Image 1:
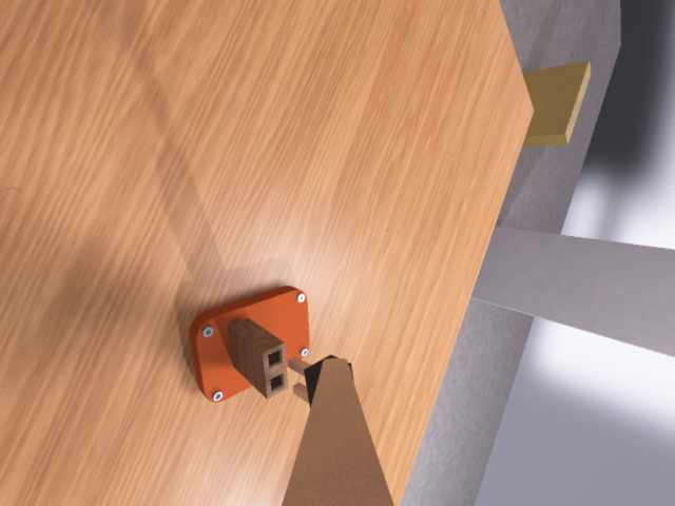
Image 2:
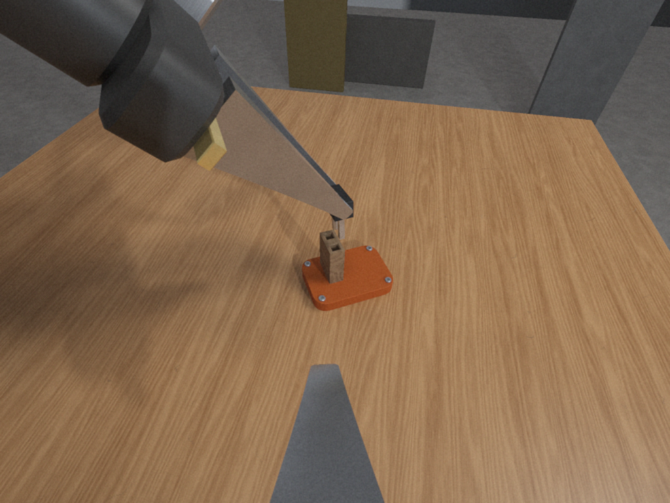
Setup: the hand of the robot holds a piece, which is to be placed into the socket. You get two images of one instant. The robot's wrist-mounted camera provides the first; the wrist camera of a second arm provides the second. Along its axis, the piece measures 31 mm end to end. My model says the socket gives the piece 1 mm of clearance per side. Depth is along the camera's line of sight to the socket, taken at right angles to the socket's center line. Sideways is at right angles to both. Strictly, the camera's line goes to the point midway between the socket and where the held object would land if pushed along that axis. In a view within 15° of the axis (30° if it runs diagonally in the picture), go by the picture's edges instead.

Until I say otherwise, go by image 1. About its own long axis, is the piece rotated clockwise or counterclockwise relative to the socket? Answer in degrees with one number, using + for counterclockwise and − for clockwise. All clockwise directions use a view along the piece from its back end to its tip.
+1

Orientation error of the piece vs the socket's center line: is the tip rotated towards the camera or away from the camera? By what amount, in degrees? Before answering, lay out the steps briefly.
If it were straight, the piece would be seen about 48° from end-on
It's seen about 41° from end-on
Its back end leans 48 - 41 = 7° towards the camera, so its tip points away from the camera
Final answer: 7° away

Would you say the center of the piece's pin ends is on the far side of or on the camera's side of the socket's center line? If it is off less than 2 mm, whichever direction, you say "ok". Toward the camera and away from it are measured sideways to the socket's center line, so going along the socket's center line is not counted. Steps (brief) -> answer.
Image 1: tip at (294, 375), socket at (276, 371)
Image 2: tip at (338, 232), socket at (332, 241)
Let g be the gap along the axis, d the offset away from image 1's camera, and s the offset downward in image 1
s ≈ -3.3 mm
In image 1 it looks 7.2 mm out along the axis: 0.7 g + 0.71 d + 0.01 s = 7.2
In image 2 it looks 6.0 mm out along the axis: 0.71 g - 0.39 d - 0.58 s = 6.0
Solving: g = 7.4 mm, d = 2.9 mm
Final answer: Far side
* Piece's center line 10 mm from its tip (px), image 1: (308, 383)
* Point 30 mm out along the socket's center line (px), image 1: (320, 407)
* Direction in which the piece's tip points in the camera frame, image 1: [-0.67, -0.06, 0.74]
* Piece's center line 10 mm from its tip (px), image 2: (337, 220)
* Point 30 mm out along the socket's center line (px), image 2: (332, 208)
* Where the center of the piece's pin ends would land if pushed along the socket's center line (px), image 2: (338, 240)
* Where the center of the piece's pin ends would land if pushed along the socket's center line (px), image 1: (284, 367)
